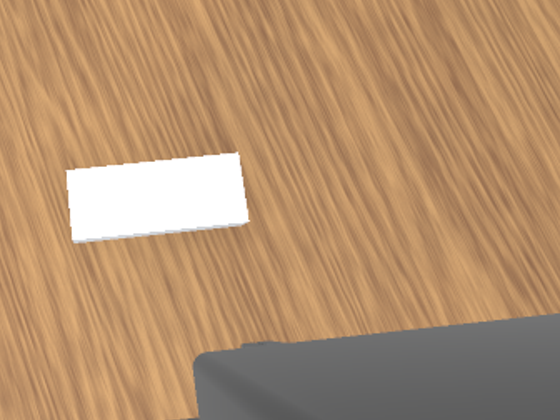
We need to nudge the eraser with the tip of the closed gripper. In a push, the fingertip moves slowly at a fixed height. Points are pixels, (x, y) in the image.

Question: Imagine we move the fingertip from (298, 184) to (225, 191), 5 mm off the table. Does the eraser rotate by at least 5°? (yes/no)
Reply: no
